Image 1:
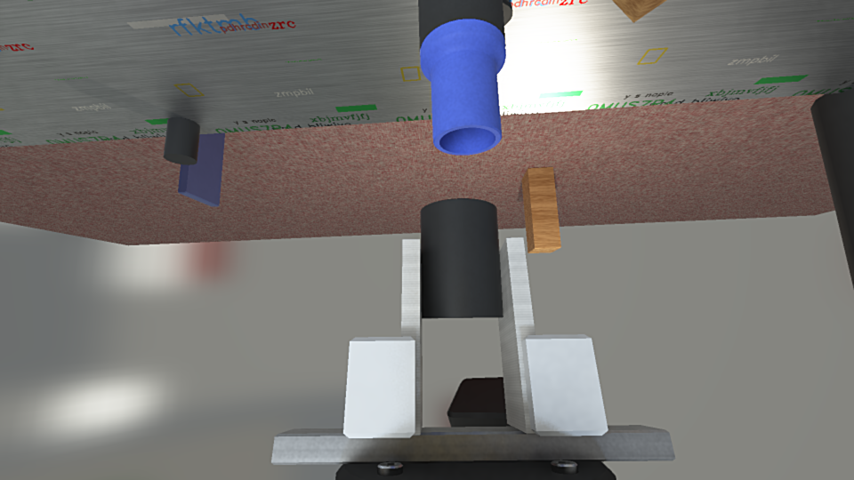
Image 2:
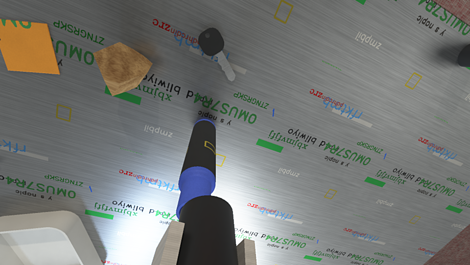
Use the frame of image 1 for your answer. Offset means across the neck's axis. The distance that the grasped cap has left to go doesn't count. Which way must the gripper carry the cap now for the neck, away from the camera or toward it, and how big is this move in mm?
Toward the camera, 15.5 mm.
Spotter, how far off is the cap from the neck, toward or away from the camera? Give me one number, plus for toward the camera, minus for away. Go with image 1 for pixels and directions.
-15.5 mm
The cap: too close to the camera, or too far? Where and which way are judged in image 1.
Too far
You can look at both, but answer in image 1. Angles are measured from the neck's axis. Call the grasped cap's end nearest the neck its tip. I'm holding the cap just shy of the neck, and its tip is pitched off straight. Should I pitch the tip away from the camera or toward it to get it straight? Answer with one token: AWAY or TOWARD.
TOWARD
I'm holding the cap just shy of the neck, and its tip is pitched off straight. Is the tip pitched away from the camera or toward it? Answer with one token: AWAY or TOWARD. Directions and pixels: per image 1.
AWAY
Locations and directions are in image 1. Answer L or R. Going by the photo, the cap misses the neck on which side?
L
